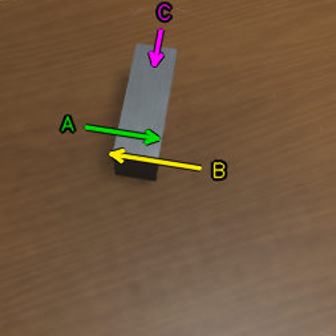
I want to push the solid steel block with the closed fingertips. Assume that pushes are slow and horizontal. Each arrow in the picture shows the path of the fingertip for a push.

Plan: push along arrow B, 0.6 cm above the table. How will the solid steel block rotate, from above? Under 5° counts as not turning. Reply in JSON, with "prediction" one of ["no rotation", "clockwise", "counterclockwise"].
{"prediction": "clockwise"}
